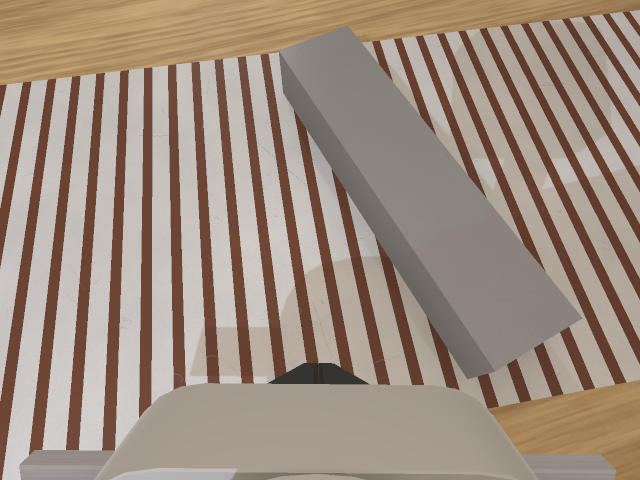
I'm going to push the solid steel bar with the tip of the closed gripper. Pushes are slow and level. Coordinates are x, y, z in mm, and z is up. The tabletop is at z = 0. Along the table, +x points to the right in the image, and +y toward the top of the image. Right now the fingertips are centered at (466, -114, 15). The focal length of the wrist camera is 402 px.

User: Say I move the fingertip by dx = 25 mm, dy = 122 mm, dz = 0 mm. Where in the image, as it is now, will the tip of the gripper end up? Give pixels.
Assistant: (370, 112)

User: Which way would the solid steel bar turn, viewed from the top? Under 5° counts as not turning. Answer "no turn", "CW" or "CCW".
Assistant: CW

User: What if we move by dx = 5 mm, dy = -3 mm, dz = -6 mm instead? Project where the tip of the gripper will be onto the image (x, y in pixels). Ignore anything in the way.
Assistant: (330, 384)

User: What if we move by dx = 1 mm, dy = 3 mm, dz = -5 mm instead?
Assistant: (321, 367)
